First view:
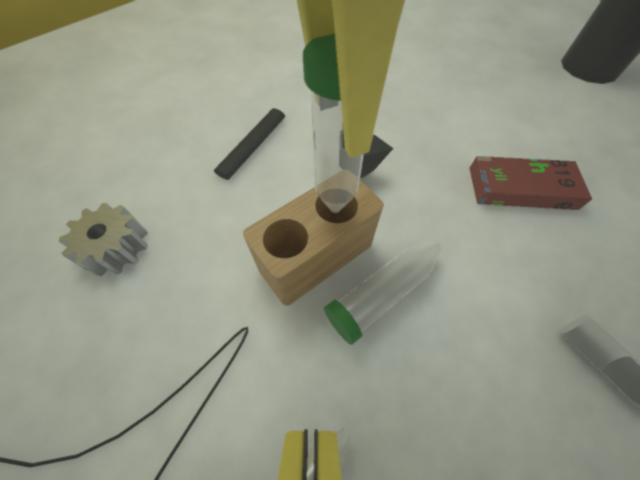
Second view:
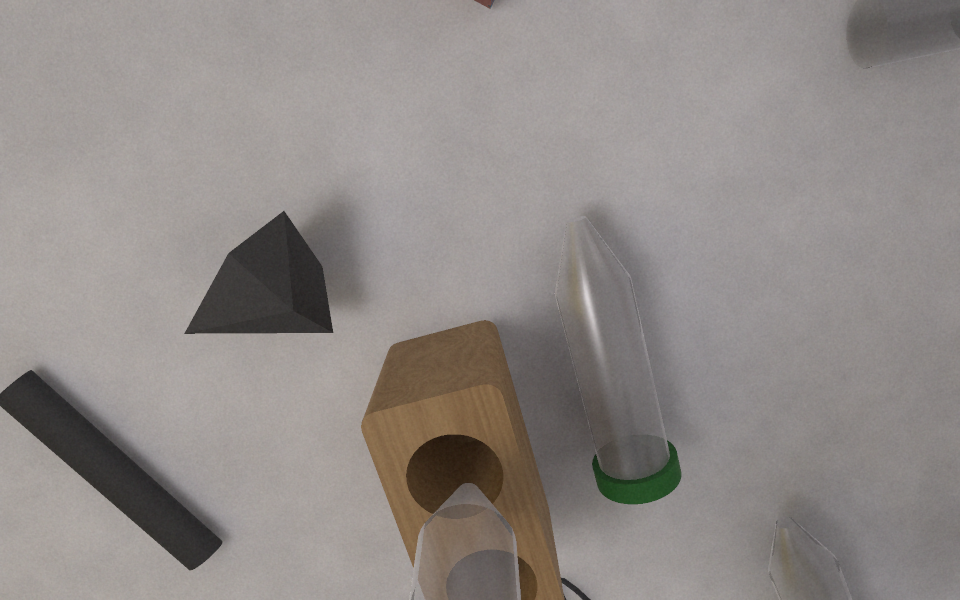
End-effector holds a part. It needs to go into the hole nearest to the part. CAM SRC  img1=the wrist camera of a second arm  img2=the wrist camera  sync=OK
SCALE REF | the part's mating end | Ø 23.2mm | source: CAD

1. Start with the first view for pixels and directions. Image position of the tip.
(335, 208)

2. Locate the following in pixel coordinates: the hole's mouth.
(336, 205)

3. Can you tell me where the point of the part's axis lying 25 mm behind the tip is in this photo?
(336, 181)

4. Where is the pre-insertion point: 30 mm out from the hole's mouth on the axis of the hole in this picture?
(339, 171)

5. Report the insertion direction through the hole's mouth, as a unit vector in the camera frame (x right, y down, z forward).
[0.00, 0.49, 0.87]

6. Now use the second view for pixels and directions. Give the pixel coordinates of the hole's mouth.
(454, 477)

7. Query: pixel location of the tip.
(468, 492)

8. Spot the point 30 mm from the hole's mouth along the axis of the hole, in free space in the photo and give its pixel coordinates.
(449, 554)

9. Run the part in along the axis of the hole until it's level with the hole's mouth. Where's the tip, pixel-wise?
(468, 485)

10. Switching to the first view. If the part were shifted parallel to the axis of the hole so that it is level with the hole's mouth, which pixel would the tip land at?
(335, 211)

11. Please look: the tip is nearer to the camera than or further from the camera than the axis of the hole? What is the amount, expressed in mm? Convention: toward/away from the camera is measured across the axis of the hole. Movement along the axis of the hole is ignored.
4 mm nearer

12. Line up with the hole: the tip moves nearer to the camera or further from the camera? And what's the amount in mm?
4 mm further

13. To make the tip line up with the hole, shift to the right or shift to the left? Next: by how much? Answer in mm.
1 mm right

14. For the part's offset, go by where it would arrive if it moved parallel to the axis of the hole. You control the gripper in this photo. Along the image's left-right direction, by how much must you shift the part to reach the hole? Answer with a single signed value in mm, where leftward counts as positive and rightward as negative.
-1 mm
